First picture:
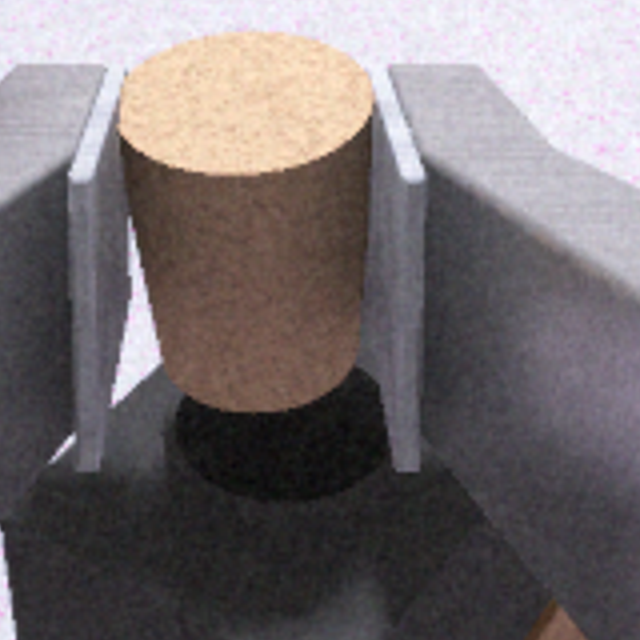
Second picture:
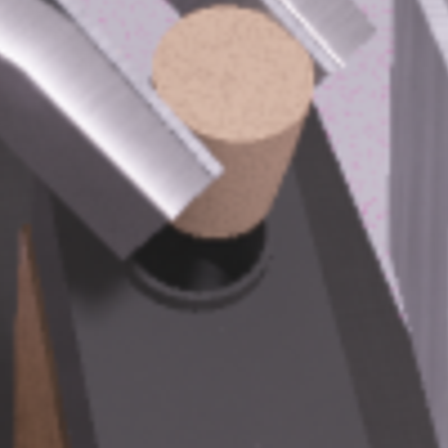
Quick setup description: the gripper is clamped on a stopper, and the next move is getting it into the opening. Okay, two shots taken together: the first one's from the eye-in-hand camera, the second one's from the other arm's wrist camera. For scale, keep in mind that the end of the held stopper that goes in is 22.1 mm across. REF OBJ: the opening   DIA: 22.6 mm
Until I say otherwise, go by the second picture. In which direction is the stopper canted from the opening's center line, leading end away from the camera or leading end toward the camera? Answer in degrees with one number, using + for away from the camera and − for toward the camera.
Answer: -2
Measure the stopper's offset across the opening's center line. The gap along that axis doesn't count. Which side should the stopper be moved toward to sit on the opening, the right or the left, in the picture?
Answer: left
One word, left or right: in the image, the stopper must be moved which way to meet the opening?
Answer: left
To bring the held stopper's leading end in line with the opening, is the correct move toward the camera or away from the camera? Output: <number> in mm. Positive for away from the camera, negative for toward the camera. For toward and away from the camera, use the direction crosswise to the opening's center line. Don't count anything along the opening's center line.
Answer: -2.2
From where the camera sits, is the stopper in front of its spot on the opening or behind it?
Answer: behind
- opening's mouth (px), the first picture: x=285, y=420
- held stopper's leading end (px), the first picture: x=259, y=342
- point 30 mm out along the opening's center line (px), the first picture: x=281, y=180
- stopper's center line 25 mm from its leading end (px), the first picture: x=245, y=133
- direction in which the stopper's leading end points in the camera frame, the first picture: [0.05, 0.85, 0.52]
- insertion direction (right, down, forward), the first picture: [0.02, 0.86, 0.51]
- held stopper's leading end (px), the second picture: x=210, y=182
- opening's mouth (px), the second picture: x=194, y=227
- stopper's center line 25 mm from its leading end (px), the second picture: x=230, y=88
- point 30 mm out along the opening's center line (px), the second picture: x=214, y=125
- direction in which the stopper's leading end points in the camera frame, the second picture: [-0.10, 0.64, 0.77]
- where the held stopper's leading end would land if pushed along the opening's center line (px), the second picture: x=204, y=217
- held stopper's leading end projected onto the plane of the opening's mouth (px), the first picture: x=261, y=423
